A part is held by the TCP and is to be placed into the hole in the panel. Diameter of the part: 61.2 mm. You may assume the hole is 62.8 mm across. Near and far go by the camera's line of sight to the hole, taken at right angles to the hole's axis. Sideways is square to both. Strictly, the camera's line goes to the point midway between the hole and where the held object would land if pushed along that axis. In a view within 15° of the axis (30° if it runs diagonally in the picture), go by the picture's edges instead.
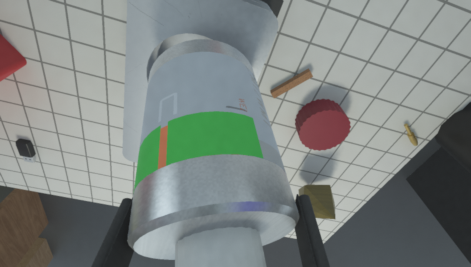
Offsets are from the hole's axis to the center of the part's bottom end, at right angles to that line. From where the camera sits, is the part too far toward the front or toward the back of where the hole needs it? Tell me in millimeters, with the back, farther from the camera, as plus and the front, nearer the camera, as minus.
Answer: -9.8 mm
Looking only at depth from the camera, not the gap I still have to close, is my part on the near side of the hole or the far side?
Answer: It's on the near side.
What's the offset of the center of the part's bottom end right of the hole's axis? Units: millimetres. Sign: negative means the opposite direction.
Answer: 6.5
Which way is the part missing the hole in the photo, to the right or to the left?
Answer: It's missing it to the right.
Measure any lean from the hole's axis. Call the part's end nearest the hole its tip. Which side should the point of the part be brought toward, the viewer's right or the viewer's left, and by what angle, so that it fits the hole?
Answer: The viewer's right, 15°
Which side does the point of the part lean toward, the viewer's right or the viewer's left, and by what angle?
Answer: The viewer's left, 15°
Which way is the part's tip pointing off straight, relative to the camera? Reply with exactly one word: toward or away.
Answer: toward
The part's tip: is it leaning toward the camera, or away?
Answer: toward
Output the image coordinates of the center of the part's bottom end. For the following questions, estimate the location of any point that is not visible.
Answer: (203, 85)
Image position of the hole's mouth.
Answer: (193, 82)
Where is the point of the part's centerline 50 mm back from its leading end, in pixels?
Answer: (210, 156)
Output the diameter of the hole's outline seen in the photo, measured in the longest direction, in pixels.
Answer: 96 px
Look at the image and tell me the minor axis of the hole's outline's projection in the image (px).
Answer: 84 px
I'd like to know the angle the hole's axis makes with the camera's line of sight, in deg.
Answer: 26°
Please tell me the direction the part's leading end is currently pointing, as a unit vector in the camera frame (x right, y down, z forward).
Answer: [-0.15, -0.78, 0.61]
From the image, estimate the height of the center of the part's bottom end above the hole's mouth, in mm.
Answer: 18.6 mm
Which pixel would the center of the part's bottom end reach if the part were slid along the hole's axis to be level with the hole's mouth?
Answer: (207, 73)
